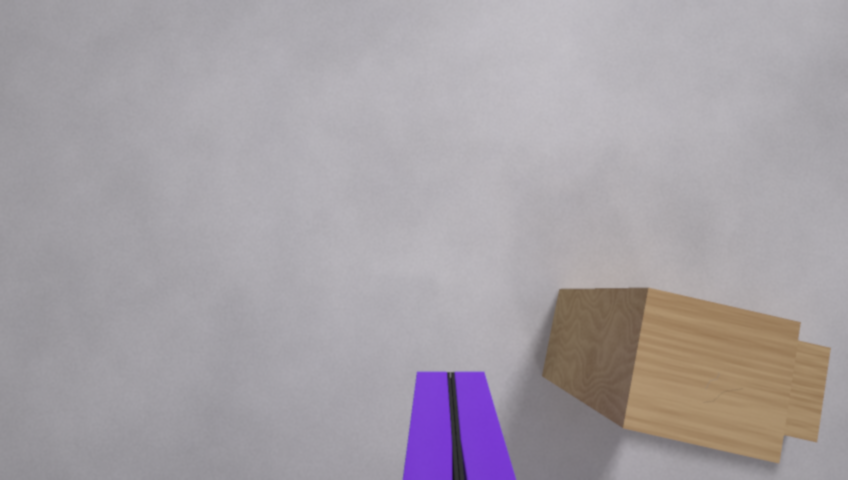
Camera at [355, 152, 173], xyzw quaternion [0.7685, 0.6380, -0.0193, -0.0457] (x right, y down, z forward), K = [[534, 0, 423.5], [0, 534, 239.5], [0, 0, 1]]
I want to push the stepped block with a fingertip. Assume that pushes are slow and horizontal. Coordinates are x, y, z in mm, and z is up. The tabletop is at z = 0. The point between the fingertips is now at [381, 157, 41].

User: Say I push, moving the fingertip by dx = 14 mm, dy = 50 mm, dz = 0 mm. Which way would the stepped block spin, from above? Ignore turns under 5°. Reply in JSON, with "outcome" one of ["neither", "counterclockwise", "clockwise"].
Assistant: {"outcome": "counterclockwise"}
